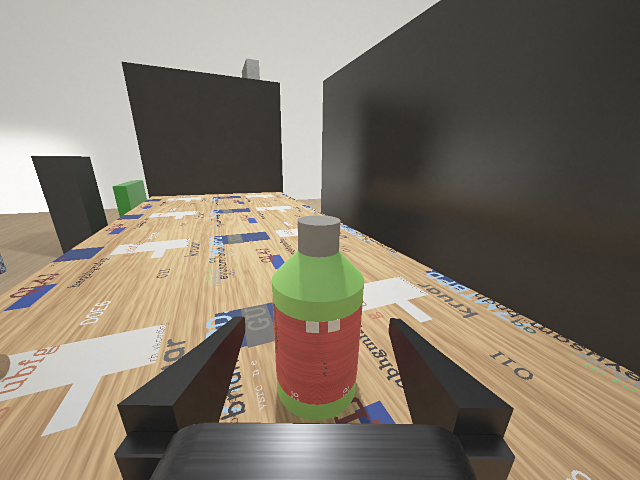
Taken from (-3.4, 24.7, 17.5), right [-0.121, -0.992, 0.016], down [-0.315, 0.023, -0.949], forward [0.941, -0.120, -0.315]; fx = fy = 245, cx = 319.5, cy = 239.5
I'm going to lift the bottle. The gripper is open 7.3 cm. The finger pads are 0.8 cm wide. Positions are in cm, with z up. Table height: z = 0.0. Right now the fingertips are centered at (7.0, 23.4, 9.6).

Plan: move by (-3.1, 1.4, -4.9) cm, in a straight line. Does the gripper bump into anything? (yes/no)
no

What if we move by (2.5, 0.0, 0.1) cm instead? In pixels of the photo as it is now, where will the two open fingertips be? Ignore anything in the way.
(251, 295) and (373, 296)

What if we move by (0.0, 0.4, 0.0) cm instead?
(236, 323) and (380, 325)
